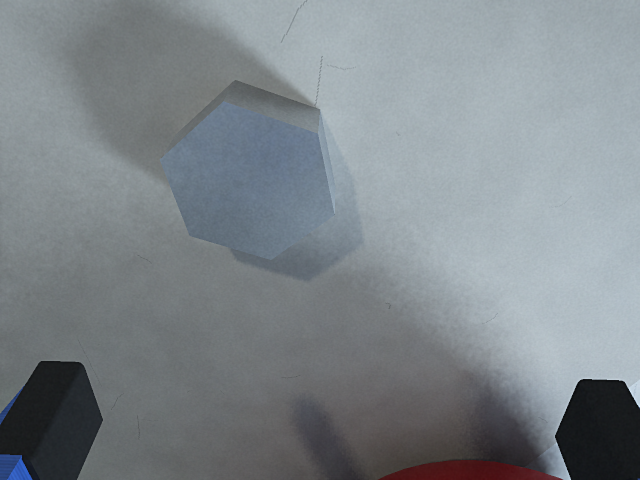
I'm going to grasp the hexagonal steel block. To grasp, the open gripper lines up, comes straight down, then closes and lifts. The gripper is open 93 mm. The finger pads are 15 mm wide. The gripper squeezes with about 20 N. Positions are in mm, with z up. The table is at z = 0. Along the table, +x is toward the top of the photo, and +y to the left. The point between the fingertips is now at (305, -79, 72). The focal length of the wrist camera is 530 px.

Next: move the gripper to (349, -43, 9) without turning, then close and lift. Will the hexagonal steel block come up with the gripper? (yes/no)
no

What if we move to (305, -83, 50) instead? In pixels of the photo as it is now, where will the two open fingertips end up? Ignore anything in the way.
(145, 319) and (549, 332)

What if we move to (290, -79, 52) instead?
(139, 368) and (521, 381)

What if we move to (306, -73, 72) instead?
(64, 386) and (536, 403)

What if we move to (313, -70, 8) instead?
(143, 197) and (464, 206)

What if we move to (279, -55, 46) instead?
(68, 377) and (415, 389)

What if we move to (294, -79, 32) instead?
(160, 301) and (502, 312)
